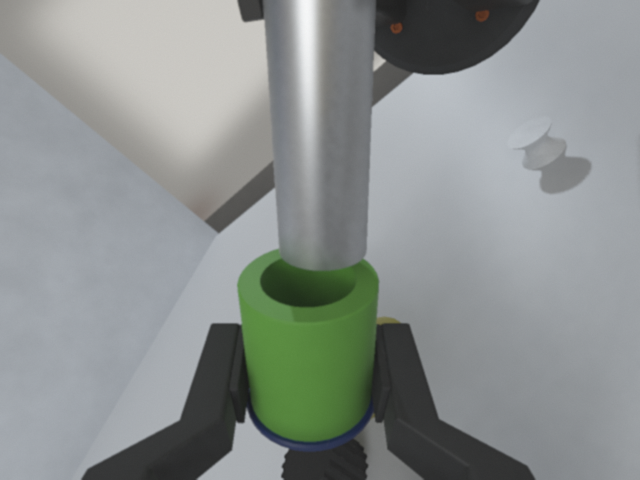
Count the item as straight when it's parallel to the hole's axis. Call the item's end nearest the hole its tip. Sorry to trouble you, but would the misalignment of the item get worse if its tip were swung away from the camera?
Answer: No
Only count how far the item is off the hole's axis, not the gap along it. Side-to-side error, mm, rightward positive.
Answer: 3.7 mm
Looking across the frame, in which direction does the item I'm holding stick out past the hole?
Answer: To the right.
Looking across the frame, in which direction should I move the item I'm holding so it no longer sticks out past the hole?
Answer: To the left.
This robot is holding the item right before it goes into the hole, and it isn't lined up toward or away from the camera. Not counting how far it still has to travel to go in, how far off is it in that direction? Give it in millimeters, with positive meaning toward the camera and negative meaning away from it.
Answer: -6.7 mm
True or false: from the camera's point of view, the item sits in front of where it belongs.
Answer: False
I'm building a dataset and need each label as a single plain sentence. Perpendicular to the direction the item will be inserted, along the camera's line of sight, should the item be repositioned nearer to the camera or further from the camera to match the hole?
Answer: It should be repositioned nearer to the camera.
